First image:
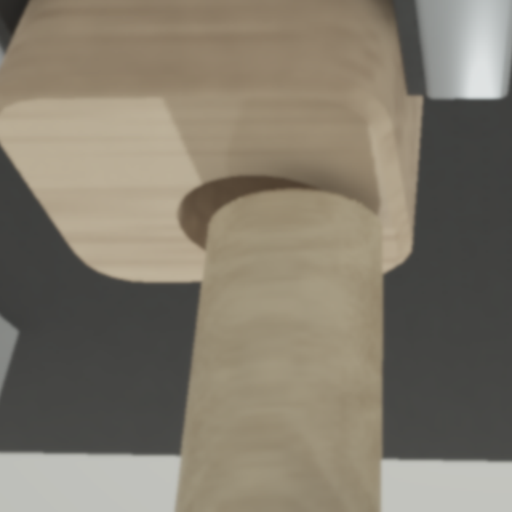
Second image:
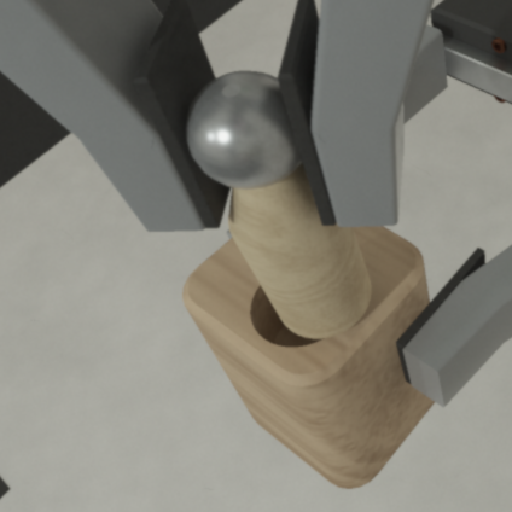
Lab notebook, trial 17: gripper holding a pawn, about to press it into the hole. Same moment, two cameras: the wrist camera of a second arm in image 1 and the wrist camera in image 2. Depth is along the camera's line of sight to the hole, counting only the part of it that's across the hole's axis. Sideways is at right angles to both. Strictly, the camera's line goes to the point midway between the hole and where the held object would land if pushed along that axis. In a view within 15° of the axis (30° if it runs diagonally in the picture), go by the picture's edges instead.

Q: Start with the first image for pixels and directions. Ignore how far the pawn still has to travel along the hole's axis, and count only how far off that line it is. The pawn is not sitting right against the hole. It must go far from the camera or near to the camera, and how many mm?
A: Far from the camera, by 4 mm.

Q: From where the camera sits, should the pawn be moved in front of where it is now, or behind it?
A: behind
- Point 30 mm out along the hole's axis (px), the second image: (265, 209)
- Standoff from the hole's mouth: 0.002 m
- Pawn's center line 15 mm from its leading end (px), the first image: (289, 357)
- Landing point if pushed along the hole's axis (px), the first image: (300, 211)
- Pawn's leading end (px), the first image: (297, 227)
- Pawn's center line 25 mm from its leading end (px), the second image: (296, 232)
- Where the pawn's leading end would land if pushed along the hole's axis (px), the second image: (326, 301)

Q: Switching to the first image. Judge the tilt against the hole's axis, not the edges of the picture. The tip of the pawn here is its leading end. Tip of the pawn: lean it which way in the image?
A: Right

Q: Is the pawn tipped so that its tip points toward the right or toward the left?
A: Its tip points toward the left.
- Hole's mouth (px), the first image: (269, 226)

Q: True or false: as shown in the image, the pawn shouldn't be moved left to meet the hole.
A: False

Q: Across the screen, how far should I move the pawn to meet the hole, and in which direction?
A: 3 mm to the left
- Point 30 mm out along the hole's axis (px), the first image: (219, 491)
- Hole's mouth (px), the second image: (301, 301)
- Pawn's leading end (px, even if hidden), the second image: (324, 295)

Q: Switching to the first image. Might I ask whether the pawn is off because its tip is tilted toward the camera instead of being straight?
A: Yes

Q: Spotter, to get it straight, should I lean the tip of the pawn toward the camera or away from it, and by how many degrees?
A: Away from the camera, 4°

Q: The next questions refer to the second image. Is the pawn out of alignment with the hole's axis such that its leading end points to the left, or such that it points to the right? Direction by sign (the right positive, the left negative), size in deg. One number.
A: 3

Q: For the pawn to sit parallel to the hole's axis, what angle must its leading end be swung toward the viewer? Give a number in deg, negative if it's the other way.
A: 6

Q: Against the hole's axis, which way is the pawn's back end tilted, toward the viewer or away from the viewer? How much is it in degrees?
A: Toward, 6°
